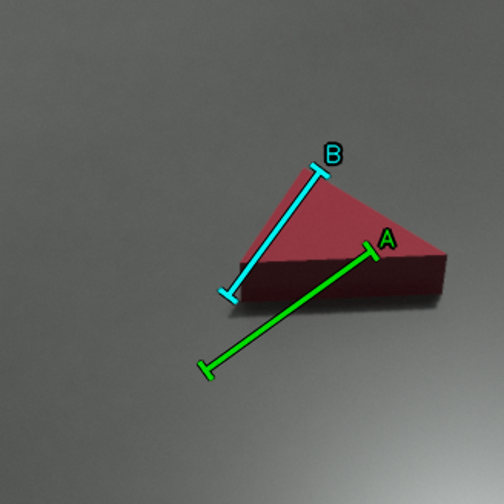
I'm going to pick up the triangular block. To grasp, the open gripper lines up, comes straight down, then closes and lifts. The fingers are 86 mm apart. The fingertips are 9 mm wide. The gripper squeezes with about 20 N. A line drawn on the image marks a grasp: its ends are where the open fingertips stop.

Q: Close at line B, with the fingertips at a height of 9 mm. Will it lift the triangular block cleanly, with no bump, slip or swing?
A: Yes.
